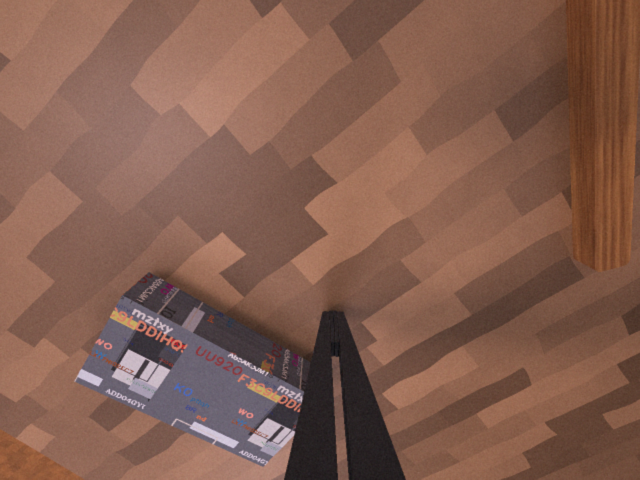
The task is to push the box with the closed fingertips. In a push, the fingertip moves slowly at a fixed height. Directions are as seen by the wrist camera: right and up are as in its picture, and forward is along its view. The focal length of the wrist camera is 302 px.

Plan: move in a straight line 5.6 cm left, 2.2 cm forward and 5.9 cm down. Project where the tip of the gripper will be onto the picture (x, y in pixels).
[251, 392]

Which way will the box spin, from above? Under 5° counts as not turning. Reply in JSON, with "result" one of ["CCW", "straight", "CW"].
{"result": "CW"}
